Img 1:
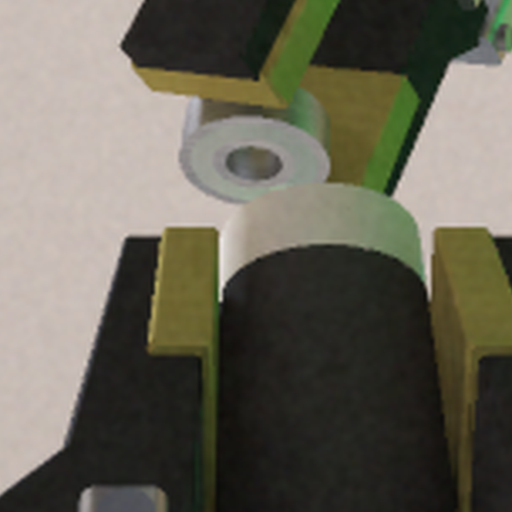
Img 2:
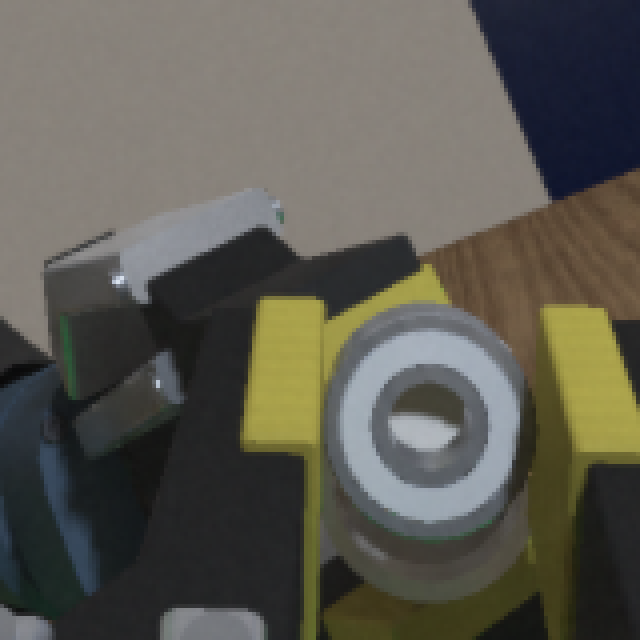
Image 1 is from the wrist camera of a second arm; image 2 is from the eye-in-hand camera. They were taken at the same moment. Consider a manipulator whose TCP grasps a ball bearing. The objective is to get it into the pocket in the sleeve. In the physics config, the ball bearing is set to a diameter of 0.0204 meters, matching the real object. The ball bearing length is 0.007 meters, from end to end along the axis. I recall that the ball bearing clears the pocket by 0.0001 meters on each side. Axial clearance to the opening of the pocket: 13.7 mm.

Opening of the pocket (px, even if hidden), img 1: [320, 242]
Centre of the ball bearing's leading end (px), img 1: [253, 163]
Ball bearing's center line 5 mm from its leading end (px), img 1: [256, 133]
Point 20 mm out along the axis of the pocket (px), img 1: [312, 111]
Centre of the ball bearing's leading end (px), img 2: [425, 409]
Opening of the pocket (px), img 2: [427, 476]
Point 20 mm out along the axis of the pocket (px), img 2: [437, 518]
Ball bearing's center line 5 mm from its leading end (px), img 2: [428, 421]
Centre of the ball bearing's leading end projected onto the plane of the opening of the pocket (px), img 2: [419, 390]
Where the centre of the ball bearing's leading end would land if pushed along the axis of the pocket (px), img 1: [254, 256]

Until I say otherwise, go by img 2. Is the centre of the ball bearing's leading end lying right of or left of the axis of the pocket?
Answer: Left

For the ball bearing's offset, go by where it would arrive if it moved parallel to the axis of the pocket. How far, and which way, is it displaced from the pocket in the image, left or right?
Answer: 0.7 mm left

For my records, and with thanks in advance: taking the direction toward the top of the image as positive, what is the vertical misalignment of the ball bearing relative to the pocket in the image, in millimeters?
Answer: +8.6 mm

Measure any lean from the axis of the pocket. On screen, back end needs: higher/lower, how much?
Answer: Higher, 4.1°

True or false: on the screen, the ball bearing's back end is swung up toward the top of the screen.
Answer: False

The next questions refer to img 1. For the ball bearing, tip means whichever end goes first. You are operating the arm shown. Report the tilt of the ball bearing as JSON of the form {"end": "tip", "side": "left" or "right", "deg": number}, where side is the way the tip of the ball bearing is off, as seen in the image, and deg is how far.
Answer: {"end": "tip", "side": "left", "deg": 4.1}

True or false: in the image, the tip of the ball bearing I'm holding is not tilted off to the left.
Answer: False
